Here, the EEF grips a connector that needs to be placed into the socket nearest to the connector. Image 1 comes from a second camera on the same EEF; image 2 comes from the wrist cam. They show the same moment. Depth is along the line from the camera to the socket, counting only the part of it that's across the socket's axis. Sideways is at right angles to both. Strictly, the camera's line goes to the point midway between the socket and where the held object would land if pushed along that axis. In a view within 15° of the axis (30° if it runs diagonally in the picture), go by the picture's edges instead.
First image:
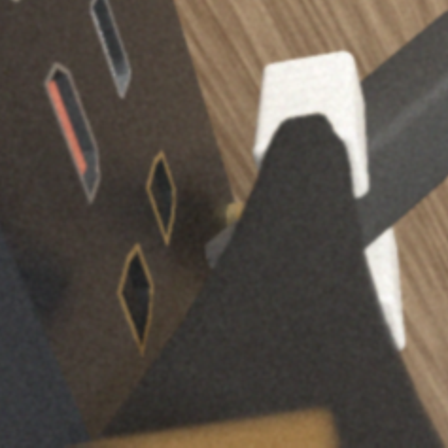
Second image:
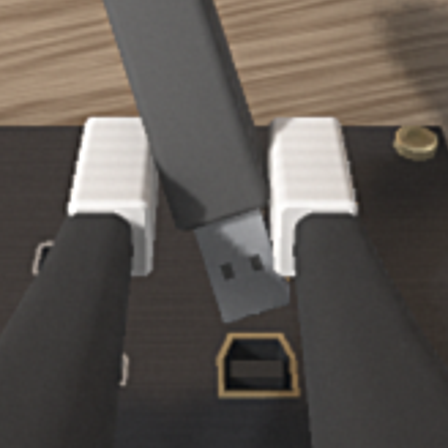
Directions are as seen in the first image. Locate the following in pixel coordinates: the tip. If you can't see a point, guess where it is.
(225, 279)
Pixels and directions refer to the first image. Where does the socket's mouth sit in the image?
(137, 293)
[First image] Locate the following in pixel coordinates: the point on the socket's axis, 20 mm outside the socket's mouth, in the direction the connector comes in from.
(307, 267)
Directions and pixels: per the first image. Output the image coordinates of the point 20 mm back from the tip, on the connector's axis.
(359, 165)
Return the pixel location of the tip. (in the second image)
(258, 301)
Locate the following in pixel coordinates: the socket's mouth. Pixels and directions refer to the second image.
(256, 363)
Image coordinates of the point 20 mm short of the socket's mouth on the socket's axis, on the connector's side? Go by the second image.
(260, 239)
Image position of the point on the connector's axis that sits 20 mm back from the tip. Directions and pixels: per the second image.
(205, 139)
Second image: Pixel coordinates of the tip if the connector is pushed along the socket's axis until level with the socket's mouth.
(256, 363)
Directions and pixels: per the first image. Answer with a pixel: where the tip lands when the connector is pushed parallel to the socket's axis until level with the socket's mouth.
(137, 293)
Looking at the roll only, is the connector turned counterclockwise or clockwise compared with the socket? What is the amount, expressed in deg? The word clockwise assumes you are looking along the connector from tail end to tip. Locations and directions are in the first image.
0°
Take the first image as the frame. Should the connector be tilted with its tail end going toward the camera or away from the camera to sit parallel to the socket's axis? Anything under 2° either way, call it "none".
Toward
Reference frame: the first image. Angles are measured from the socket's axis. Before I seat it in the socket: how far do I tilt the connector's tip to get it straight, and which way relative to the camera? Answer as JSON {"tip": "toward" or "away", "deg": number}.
{"tip": "away", "deg": 5}
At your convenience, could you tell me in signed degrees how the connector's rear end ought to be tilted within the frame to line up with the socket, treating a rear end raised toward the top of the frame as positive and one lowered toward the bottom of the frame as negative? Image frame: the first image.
-31°
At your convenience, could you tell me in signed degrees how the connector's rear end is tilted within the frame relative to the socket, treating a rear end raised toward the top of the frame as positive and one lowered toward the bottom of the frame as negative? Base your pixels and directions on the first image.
+31°
